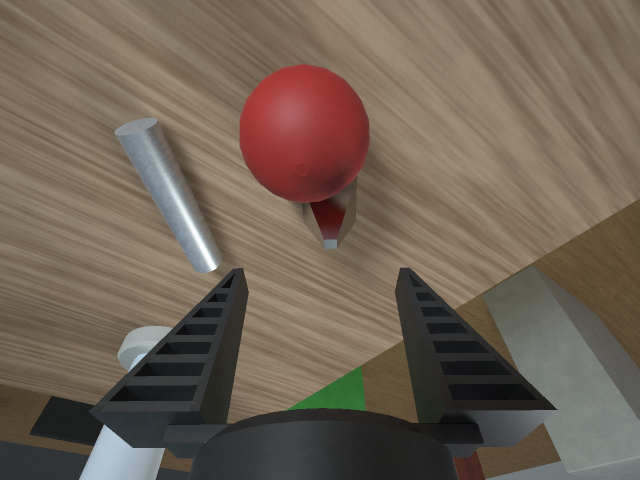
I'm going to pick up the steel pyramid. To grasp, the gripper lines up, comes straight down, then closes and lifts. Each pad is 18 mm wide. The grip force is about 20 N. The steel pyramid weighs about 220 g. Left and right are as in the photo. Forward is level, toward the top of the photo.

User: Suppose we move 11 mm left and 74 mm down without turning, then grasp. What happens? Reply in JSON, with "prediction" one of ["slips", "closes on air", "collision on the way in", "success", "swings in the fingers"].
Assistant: {"prediction": "success"}

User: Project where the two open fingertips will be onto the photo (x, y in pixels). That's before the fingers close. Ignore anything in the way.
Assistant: [248, 197] and [360, 196]
